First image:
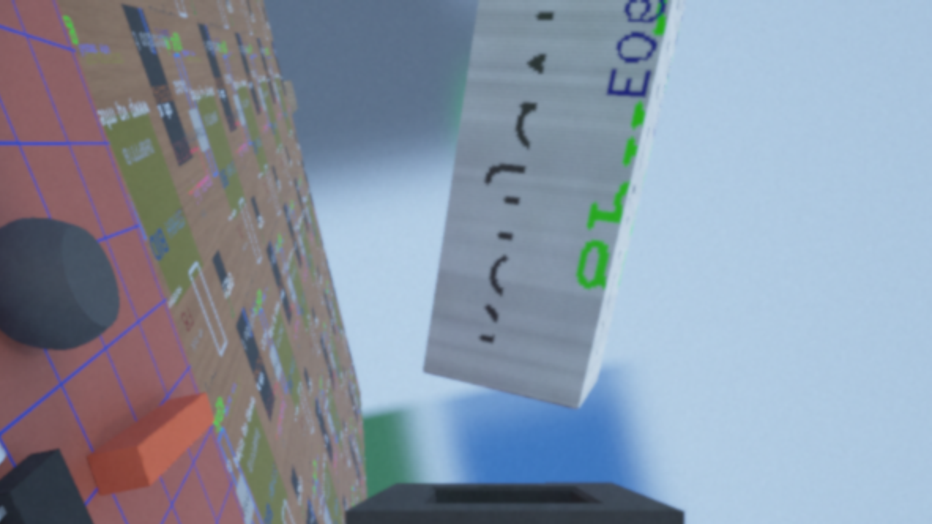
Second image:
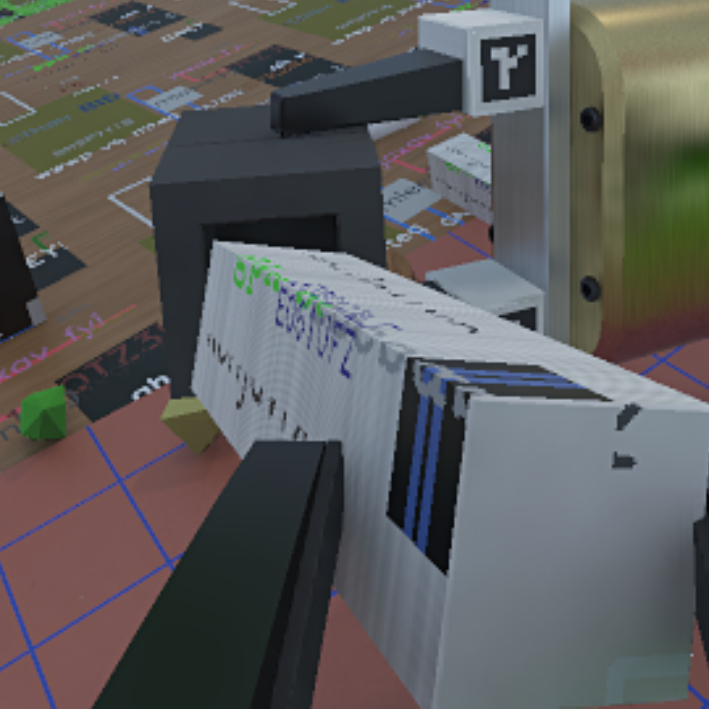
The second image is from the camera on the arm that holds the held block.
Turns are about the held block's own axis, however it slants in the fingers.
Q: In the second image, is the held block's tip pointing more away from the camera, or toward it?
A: Away
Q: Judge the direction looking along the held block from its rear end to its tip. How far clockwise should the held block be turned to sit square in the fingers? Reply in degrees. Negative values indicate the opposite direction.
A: -9
